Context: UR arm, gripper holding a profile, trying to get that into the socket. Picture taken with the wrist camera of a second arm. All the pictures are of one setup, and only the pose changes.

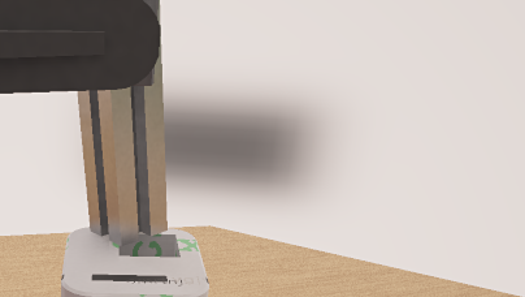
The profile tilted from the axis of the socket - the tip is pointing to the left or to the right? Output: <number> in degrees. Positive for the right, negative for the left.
6
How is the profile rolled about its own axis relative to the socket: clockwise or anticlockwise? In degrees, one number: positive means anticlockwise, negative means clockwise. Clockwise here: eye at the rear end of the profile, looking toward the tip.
34

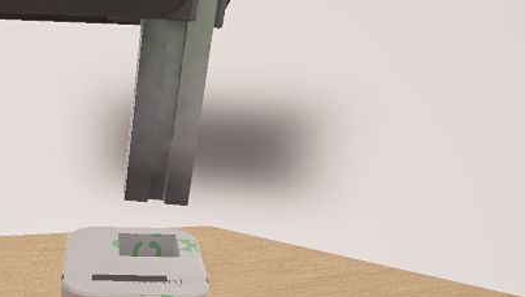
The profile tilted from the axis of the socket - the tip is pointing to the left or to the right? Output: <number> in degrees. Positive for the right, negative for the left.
-3
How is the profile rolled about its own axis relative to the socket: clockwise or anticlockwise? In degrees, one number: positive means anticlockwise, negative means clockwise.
-1
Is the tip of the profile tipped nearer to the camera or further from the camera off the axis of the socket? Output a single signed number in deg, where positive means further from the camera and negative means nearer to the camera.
-8
